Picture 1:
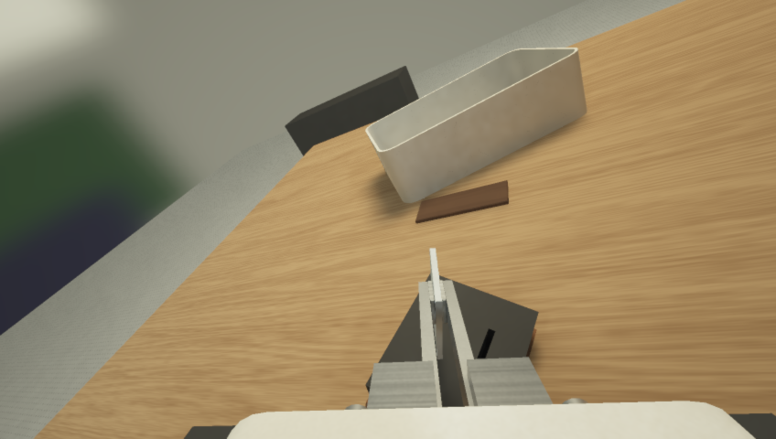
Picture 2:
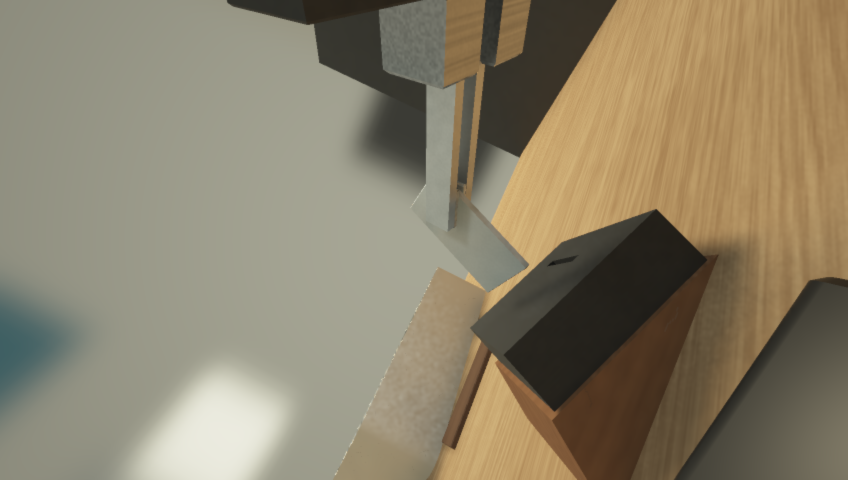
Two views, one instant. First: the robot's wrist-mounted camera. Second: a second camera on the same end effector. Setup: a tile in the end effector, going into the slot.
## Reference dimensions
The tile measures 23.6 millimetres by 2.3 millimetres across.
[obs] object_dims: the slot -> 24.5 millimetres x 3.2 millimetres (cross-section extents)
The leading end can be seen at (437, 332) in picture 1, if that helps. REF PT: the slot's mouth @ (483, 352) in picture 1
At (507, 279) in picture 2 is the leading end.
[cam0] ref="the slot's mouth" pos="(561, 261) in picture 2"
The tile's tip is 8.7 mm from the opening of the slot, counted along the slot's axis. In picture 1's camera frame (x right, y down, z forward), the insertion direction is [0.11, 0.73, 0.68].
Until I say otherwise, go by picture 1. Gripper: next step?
Twist the tile 29° clockwise, as seen from its rear end. Move the tile 20.3 mm to the right and 1.6 mm toward the viewer. Then slide it straight in.
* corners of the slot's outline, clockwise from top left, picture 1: (488, 328), (495, 331), (477, 380), (469, 376)
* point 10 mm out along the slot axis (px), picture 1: (485, 341)
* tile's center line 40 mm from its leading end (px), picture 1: (435, 277)
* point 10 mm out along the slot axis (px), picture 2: (541, 240)
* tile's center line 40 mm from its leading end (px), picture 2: (428, 195)
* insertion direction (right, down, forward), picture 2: [0.67, 0.74, -0.10]
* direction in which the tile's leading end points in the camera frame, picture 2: [0.67, 0.74, -0.10]
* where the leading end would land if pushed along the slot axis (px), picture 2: (525, 299)
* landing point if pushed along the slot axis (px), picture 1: (437, 342)
